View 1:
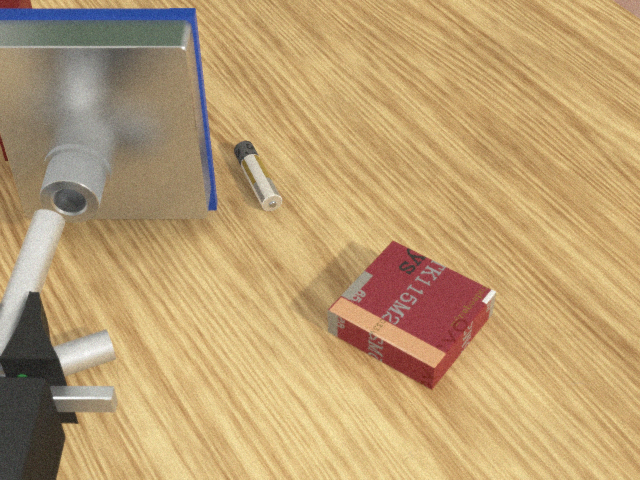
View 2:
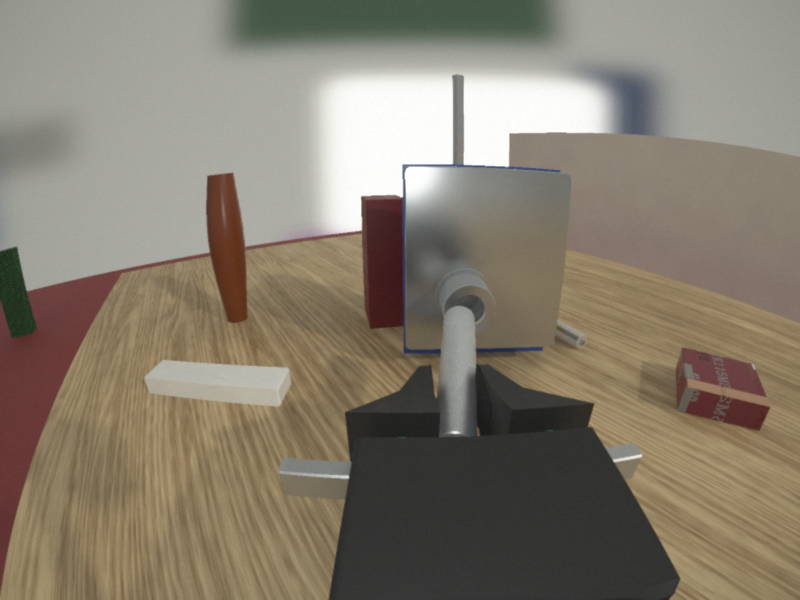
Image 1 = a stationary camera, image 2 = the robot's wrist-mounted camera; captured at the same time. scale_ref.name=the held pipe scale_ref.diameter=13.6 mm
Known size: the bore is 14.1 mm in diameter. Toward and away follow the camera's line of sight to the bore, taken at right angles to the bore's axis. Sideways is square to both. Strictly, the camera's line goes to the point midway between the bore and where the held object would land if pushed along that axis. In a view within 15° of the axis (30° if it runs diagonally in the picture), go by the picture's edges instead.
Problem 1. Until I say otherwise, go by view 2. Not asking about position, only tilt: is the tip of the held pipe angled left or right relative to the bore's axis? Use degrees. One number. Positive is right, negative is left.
10
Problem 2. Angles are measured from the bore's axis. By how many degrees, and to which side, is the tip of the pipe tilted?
10° to the right
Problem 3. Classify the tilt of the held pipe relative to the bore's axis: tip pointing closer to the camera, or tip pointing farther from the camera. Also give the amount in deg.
6 degrees closer
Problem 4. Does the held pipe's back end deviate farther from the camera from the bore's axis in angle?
yes
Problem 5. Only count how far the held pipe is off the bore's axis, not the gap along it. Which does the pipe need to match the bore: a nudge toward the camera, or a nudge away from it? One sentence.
It needs a nudge away from the camera.
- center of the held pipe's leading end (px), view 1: [49, 219]
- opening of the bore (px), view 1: [69, 202]
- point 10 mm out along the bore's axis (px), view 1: [64, 218]
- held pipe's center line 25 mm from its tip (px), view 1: [31, 267]
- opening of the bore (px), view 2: [469, 310]
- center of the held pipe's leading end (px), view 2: [459, 319]
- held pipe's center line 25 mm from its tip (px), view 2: [458, 353]
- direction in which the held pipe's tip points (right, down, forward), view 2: [0.14, -0.49, 0.86]
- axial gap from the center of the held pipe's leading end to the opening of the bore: 10.3 mm
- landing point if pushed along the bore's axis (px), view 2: [456, 310]
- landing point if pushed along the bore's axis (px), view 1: [54, 202]
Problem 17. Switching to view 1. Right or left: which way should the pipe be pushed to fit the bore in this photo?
It should be pushed to the right.
